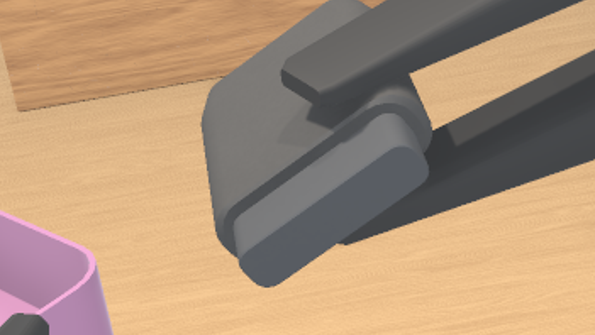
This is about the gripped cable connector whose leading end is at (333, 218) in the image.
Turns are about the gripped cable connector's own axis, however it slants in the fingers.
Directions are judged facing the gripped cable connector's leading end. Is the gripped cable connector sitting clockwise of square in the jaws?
No
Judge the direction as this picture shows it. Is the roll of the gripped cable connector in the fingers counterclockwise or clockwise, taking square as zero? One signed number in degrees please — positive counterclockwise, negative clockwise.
32
